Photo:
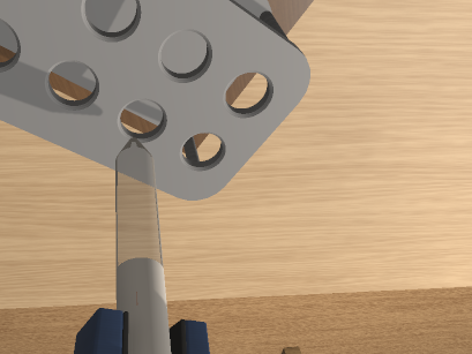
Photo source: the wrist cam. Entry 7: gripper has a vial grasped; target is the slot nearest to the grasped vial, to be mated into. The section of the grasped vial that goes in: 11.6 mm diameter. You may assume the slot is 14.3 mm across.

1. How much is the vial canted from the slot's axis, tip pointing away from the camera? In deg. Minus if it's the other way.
-3

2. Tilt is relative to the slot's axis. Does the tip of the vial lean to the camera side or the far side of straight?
It leans to the camera side, by 3°.

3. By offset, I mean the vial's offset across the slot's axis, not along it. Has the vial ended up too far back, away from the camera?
Yes

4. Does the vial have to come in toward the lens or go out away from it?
in

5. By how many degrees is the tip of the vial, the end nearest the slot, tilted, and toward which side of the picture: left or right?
2° to the right
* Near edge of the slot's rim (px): (140, 101)
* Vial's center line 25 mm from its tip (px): (136, 196)
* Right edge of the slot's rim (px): (164, 119)
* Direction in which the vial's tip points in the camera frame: [-0.07, -0.77, 0.63]
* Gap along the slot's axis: 9 mm
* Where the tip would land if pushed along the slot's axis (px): (132, 126)
